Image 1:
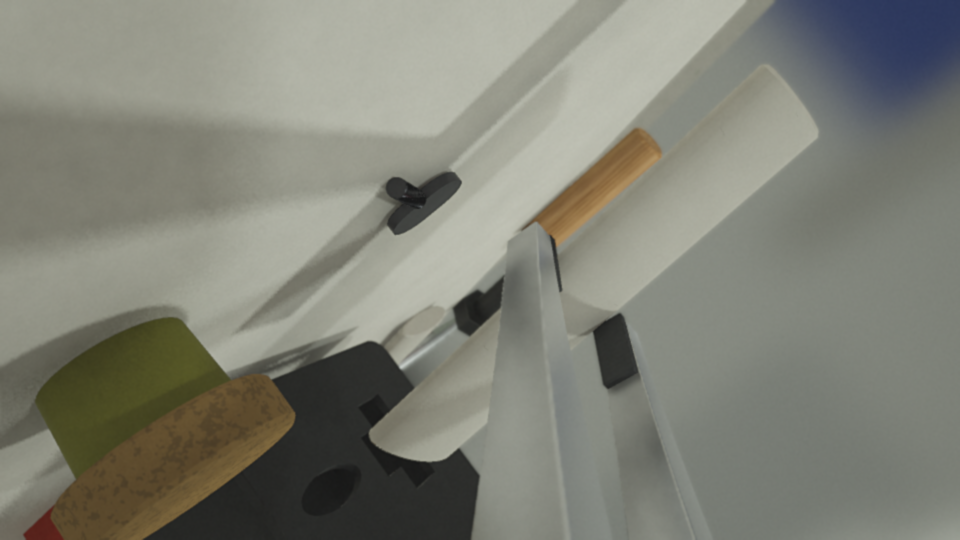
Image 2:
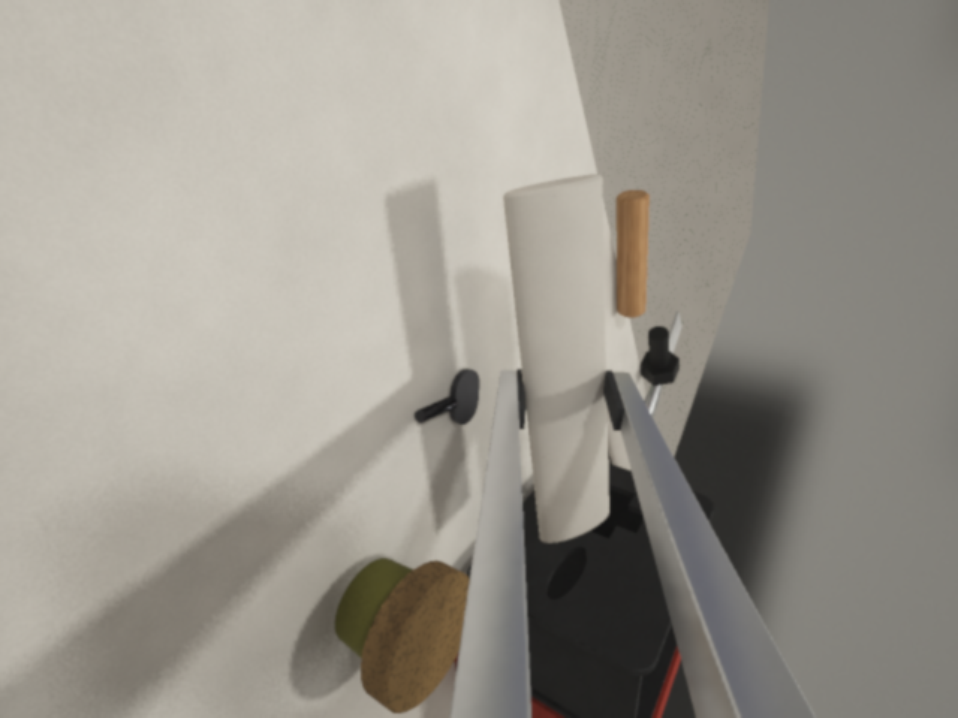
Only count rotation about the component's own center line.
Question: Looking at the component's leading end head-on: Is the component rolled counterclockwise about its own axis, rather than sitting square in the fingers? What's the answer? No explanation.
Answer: No
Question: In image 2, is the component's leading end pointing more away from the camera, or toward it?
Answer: Away
